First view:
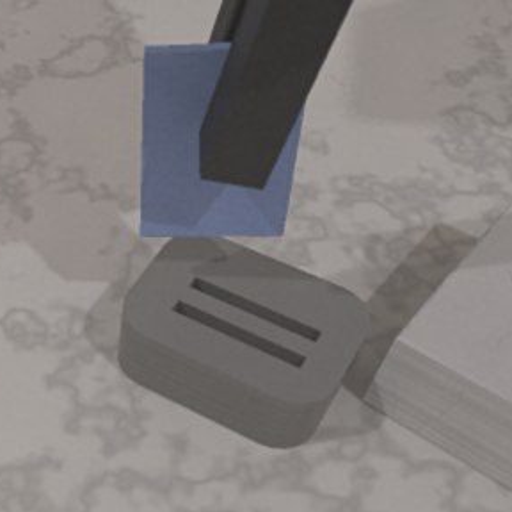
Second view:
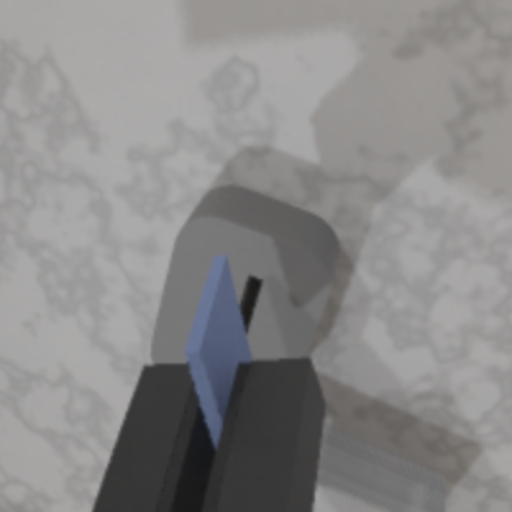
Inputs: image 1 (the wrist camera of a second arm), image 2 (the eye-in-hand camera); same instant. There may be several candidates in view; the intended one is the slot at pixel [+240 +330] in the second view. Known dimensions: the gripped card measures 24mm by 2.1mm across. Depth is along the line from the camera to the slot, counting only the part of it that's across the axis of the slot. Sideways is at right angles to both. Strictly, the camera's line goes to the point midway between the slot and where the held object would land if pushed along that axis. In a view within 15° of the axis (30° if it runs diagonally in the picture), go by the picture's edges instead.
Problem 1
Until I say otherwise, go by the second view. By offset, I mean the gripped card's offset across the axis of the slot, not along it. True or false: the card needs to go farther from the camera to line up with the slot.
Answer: True
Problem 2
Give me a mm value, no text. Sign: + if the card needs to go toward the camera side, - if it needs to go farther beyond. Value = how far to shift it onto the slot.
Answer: -11
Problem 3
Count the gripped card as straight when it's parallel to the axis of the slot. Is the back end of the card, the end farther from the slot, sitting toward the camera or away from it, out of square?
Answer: Toward the camera
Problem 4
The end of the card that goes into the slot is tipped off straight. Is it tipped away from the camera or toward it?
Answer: away
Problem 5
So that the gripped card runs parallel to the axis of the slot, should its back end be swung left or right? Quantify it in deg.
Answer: 5° left
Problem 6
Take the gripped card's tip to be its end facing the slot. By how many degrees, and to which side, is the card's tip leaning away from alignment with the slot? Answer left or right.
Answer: 5 degrees, left
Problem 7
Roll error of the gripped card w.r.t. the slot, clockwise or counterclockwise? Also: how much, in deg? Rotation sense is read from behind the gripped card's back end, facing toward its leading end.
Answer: 28° counterclockwise
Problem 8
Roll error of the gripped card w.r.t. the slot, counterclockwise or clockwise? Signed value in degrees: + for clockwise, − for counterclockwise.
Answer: -28
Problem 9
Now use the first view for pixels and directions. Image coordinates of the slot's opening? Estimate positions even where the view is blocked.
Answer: [253, 308]
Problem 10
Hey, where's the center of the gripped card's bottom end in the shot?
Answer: [210, 233]
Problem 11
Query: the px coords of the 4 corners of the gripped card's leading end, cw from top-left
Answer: [139, 230], [282, 229], [283, 236], [139, 237]
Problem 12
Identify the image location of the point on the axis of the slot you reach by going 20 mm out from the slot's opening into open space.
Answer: [279, 225]
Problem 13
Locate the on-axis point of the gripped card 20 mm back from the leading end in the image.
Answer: [220, 123]
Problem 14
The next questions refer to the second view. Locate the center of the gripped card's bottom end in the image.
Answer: [236, 321]
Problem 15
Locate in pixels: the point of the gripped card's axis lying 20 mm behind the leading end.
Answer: [224, 382]
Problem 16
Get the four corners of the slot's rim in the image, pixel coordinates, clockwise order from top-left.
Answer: [248, 274], [263, 280], [233, 382], [219, 377]
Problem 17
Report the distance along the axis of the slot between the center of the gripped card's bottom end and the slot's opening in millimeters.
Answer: 13 mm
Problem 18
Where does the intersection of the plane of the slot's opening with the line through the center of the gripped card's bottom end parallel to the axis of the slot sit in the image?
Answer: [253, 283]
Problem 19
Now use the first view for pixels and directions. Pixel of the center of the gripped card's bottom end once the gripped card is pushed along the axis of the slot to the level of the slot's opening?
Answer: [199, 285]
